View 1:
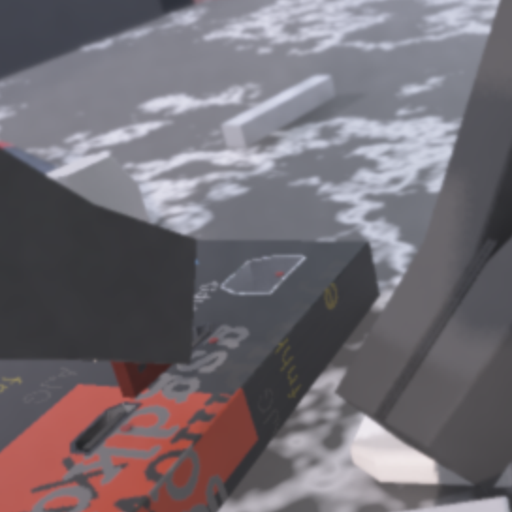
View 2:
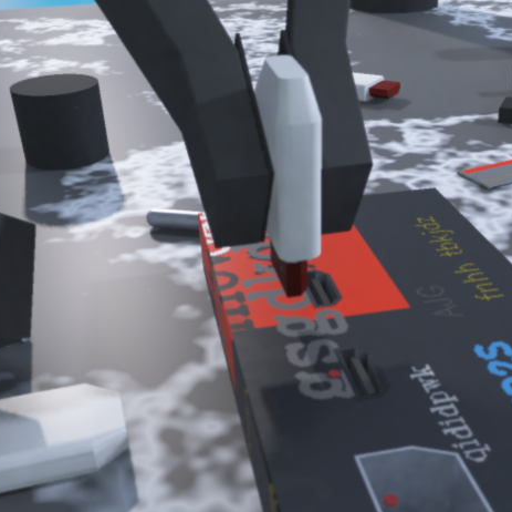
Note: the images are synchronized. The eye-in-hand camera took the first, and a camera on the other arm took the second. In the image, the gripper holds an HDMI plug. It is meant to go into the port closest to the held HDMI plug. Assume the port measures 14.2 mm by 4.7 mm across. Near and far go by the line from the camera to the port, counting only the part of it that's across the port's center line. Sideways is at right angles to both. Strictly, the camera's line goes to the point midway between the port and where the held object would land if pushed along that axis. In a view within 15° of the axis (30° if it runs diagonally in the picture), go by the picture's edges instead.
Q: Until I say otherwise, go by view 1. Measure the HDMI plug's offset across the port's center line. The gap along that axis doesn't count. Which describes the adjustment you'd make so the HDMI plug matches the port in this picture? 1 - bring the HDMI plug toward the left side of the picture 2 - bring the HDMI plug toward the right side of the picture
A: 1
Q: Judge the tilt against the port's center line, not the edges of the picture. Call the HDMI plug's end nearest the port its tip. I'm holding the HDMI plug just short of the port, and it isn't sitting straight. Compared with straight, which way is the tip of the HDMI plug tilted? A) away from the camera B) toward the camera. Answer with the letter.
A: B
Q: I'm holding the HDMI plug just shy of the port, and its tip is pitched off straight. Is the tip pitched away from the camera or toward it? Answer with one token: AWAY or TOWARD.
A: TOWARD
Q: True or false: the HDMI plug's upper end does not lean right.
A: false
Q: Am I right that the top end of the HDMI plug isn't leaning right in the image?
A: No
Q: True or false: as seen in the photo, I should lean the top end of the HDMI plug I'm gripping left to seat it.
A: True
